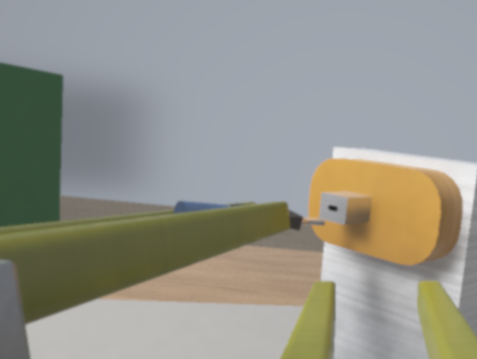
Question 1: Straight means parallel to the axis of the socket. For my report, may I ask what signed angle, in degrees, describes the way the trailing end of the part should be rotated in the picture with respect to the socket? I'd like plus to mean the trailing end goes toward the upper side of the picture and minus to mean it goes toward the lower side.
-7°
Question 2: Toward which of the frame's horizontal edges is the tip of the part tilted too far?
Toward the bottom edge
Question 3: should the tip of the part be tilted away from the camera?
yes
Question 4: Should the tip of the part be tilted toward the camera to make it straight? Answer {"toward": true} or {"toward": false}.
{"toward": false}
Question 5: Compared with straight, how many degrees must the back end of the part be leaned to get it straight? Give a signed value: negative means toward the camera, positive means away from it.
-2°
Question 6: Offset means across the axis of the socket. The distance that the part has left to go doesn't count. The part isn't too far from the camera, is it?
Yes, it is.
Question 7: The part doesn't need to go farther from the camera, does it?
No, it doesn't.
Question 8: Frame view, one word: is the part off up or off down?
down
